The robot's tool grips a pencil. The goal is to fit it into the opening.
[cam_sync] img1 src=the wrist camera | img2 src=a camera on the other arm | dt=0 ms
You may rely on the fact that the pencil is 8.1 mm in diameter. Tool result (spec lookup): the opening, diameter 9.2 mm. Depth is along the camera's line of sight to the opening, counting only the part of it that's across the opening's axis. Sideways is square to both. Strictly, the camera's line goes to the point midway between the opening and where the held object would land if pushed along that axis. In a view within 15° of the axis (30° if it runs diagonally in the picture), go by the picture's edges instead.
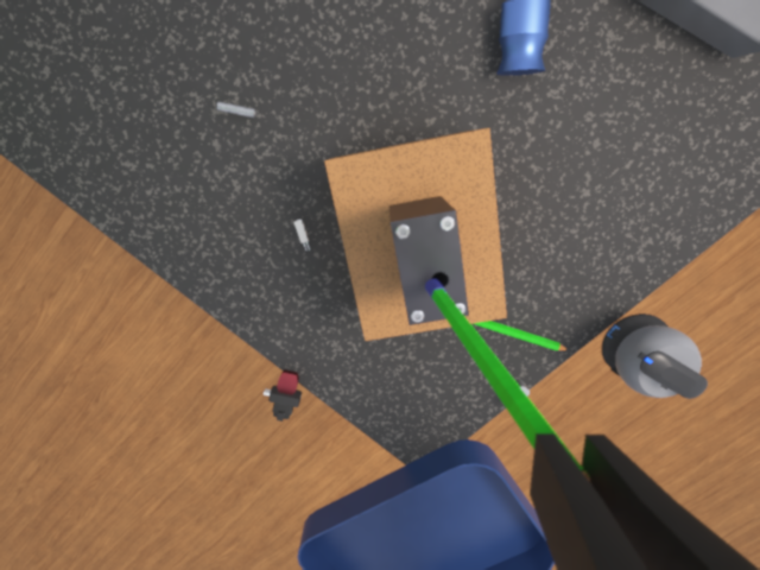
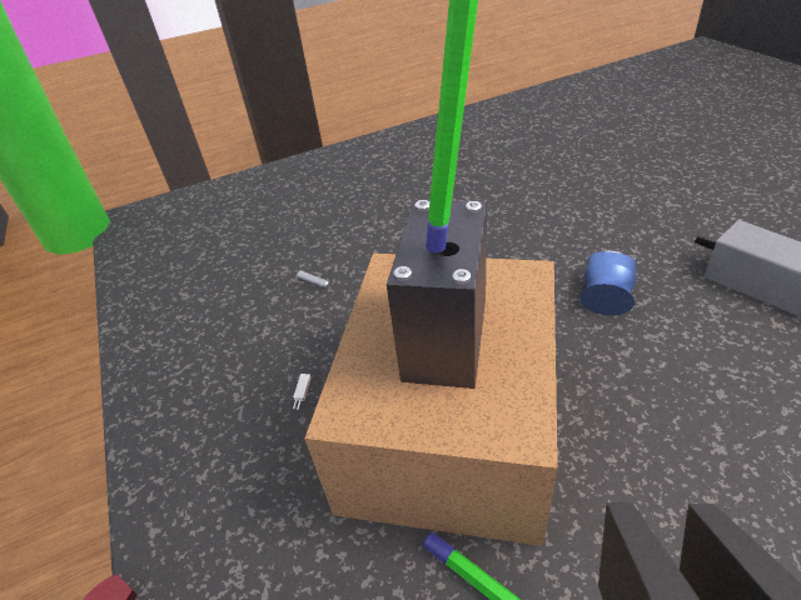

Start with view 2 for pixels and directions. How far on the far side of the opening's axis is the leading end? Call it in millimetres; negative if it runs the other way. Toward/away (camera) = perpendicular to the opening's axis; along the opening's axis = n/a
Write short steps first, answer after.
View 2: leading end at (435, 247), opening at (447, 248)
View 1: leading end at (431, 285), opening at (440, 280)
Let g be the gap along the axis, d the offset away from view 2's camera, and s the offset to the right in view 2
s ≈ -4.9 mm
In view 2 it looks 0.7 mm out along the axis: 0.8 g + 0.6 d + 0.01 s = 0.7
In view 1 it looks 0.9 mm out along the axis: 0.35 g - 0.94 d + 0.05 s = 0.9
Solving: g = 1.4 mm, d = -0.7 mm
Answer: -0.7
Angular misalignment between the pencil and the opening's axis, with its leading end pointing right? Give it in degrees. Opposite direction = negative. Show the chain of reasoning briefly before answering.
Leading end at (435, 247)
50 mm back along its center line: (448, 135)
If it were straight, that would be at (427, 130)
The difference has a component of 19.8 px right
At about 2.97 px/mm, that's 19.8 / 2.97 = 6.7 mm
Its back end leans asin(6.7 / 50) = 8° that way, so its leading end points left
Answer: -8
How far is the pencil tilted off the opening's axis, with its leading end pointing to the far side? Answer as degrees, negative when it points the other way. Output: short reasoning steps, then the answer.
If it were straight, the pencil would be seen about 53° from end-on
It's seen about 49° from end-on
Its back end leans 53 - 49 = 4° to the near side, so its leading end points to the far side
Answer: 4
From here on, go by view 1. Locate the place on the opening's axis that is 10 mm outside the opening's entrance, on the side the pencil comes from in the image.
(442, 286)
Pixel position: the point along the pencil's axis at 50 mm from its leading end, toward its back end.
(463, 329)
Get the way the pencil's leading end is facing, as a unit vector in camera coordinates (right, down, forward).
[-0.14, -0.36, 0.92]
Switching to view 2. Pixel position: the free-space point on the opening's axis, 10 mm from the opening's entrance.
(446, 228)
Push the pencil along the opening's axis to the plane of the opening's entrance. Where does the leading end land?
(435, 250)
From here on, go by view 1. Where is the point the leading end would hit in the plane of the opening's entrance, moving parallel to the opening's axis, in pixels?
(431, 284)
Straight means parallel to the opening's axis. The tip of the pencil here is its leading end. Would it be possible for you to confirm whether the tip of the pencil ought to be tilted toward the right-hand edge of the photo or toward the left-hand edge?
It ought to be tilted toward the right-hand edge.
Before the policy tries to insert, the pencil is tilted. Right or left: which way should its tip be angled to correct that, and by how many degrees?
Right, 8 degrees
